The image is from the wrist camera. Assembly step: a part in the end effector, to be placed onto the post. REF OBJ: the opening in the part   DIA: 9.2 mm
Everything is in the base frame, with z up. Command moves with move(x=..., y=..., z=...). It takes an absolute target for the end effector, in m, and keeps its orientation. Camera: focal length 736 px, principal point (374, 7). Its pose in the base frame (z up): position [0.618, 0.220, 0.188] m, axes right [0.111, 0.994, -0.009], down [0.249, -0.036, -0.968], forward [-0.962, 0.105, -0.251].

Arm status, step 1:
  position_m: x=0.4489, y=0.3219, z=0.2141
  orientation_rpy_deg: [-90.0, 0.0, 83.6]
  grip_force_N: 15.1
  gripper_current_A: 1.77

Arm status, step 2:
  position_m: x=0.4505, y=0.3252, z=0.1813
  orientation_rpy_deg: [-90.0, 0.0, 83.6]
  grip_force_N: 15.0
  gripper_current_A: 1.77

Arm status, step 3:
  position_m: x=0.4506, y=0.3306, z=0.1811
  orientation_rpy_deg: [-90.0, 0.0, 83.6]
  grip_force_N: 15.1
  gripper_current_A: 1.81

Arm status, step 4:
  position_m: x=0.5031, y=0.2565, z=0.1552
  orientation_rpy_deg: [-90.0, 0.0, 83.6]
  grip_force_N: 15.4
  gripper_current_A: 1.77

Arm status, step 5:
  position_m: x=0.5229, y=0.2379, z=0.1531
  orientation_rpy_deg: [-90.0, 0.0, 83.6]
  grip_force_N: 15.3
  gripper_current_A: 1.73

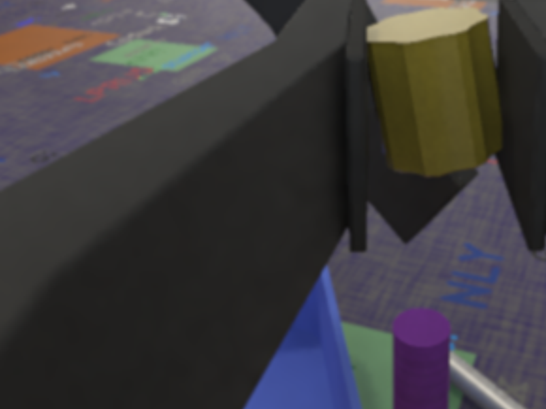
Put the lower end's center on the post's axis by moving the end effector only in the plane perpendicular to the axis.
move(x=0.5191, y=0.2357, z=0.1531)

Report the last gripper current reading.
1.73 A

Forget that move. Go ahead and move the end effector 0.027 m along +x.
move(x=0.5499, y=0.2379, z=0.1531)

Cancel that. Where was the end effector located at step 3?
x=0.4506, y=0.3306, z=0.1811
